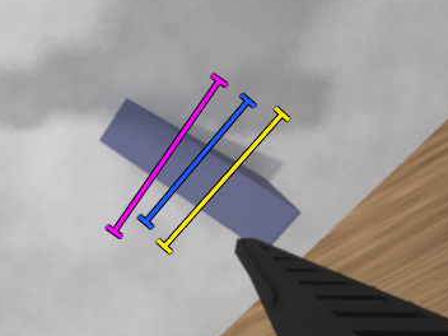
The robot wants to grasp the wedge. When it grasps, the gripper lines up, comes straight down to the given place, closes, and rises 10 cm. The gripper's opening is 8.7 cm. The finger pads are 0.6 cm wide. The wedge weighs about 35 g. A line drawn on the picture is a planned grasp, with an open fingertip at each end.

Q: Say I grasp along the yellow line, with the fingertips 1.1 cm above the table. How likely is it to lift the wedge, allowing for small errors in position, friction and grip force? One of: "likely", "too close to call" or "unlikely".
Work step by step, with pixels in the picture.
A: Open fingertips: [164, 246] and [282, 114]
Way in: clear.
The fingers overlap it by 1.5 cm from their tips.
Width at the pads: 2.4 cm
Once gripped, the pads press on it head-on.
Weight: about 35 g
Center of mass: [210, 179], 0.6 cm horizontally from the middle of where it's gripped
The pads can hold that.
Answer: likely
